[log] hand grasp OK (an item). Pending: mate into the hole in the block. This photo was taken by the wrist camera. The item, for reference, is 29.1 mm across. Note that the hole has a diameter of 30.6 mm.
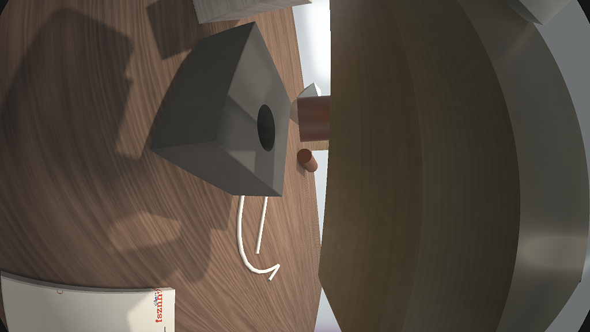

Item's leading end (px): (298, 119)
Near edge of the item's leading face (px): (298, 119)
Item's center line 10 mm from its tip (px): (314, 118)
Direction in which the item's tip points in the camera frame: [-1.00, 0.06, 0.07]
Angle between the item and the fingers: 84°
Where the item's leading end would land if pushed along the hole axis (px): (270, 122)
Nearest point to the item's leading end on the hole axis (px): (297, 125)
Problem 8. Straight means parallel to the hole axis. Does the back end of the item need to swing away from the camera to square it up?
No
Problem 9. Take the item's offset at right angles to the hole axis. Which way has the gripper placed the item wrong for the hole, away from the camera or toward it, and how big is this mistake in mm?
Away from the camera, 6.6 mm.
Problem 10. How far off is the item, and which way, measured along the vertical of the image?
3.4 mm toward the top
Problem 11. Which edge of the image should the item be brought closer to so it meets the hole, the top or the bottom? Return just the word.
bottom
